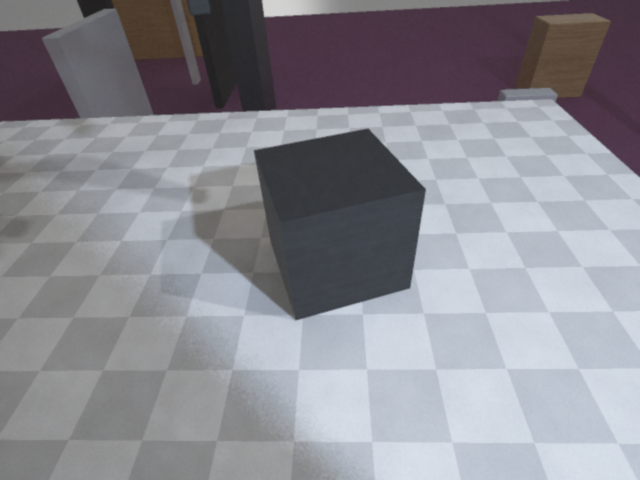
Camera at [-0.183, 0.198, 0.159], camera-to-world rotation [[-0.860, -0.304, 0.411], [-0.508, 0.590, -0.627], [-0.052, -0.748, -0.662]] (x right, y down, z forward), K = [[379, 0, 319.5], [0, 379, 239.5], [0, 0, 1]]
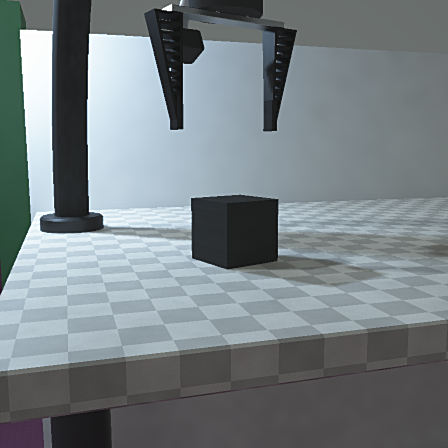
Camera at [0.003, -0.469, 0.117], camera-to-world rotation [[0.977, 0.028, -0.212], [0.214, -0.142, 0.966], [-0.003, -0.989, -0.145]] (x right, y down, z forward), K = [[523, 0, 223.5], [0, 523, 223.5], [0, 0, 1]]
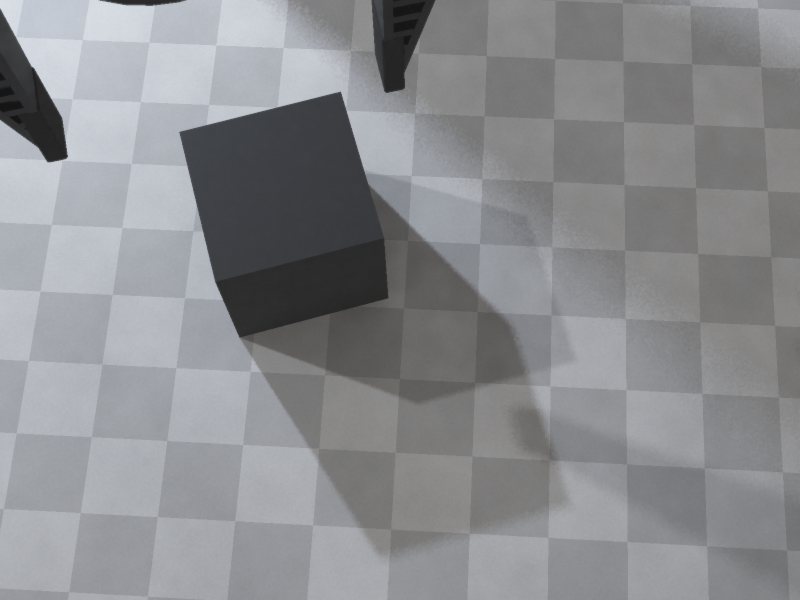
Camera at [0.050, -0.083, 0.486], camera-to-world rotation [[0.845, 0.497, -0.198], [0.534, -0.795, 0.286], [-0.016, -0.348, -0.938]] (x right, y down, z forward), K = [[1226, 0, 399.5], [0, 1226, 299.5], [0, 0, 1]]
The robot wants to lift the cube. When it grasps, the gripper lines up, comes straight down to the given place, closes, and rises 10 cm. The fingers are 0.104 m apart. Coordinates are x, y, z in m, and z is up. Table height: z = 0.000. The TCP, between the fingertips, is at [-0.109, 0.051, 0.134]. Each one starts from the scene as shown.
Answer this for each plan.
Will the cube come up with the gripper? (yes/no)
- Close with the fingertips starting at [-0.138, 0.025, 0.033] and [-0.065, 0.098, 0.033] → yes
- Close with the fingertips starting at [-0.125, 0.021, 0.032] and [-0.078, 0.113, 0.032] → yes
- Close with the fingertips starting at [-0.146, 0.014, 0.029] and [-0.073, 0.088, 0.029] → yes
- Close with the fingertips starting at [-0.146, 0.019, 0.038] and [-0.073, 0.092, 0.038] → yes
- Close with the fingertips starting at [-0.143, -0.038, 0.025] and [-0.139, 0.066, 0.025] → no
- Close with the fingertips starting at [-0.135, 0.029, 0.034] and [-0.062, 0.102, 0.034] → yes
